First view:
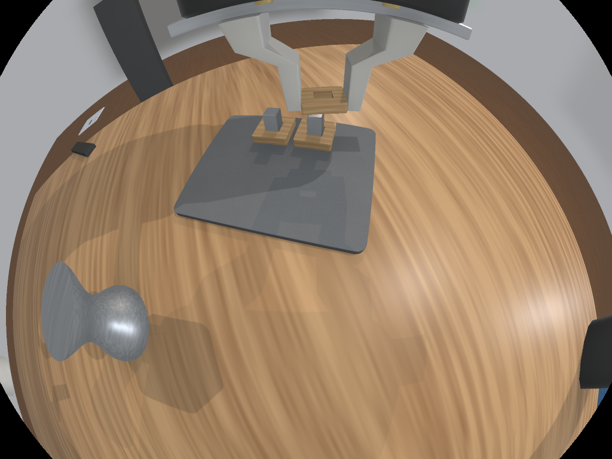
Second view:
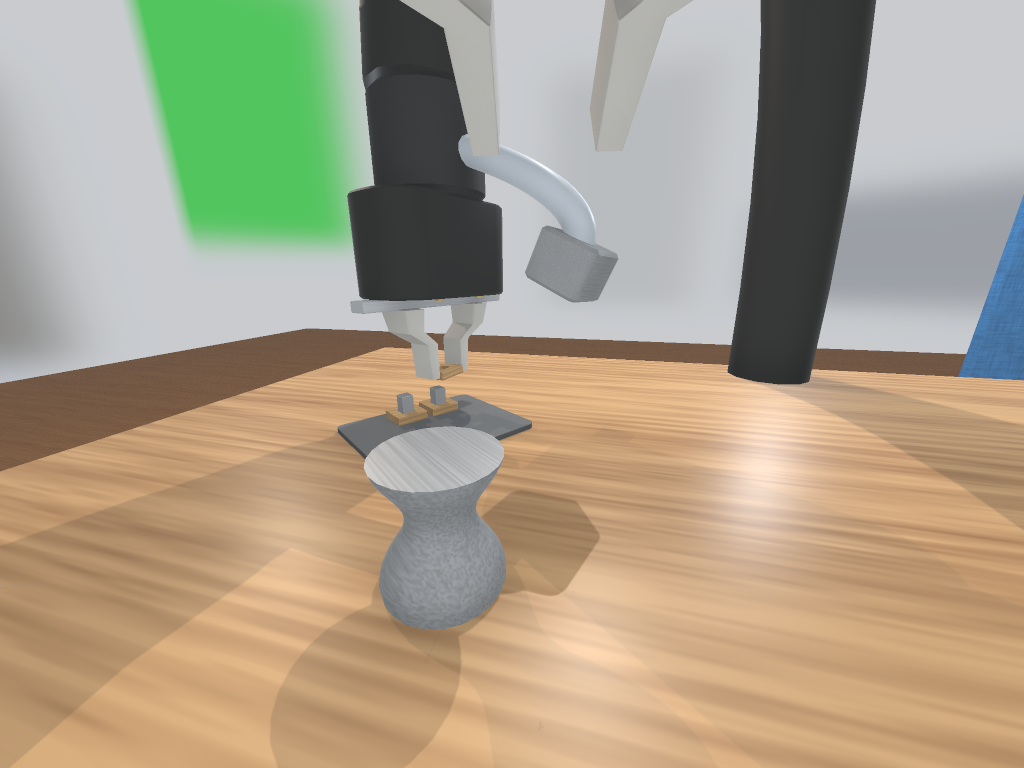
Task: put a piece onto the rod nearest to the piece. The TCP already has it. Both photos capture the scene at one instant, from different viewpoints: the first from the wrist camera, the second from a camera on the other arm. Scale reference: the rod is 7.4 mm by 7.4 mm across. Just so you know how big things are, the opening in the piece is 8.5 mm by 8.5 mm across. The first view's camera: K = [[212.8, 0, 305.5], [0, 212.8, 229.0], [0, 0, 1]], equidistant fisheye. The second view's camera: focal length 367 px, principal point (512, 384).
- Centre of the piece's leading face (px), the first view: (323, 104)
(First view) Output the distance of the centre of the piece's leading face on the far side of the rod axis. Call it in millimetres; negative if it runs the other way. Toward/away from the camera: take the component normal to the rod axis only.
-2.5
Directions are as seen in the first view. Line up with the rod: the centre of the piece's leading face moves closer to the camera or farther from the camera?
Farther
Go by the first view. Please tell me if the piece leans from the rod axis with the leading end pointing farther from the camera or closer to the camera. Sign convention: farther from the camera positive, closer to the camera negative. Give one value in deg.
-5
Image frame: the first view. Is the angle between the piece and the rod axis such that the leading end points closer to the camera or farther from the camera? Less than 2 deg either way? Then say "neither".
Closer
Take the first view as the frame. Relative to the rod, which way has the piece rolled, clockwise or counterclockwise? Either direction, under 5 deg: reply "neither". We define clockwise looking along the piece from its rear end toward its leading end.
Counterclockwise
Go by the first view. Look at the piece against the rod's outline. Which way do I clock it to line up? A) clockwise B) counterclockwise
A
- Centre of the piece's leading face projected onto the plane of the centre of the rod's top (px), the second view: (444, 386)
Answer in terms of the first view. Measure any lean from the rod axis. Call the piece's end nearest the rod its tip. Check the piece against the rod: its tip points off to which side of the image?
Right
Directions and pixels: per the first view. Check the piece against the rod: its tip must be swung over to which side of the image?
Left
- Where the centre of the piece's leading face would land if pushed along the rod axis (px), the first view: (323, 117)
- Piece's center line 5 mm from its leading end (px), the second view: (442, 367)
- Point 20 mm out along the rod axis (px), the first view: (315, 78)
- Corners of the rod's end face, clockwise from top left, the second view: (430, 387), (439, 385), (444, 387), (435, 389)
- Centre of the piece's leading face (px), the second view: (443, 375)
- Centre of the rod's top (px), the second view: (437, 387)
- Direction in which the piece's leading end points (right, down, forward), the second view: [0.11, 0.95, 0.29]
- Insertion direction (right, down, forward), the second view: [0.01, 0.96, 0.29]
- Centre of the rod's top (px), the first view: (315, 114)
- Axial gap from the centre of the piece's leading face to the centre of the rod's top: 7.8 mm
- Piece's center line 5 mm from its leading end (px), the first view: (322, 94)
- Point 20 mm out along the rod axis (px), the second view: (435, 357)
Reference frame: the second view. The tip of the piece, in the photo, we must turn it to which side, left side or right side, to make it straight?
left
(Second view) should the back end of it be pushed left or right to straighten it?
right
